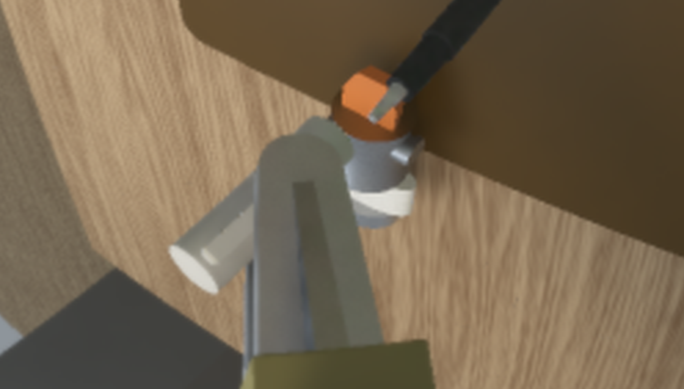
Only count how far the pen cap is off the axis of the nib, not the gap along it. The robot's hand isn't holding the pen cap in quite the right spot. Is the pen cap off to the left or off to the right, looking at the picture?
It's off to the left.

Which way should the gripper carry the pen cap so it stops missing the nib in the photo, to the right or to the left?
It should carry it to the right.

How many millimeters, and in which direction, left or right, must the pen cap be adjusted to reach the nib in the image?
2.7 mm, right
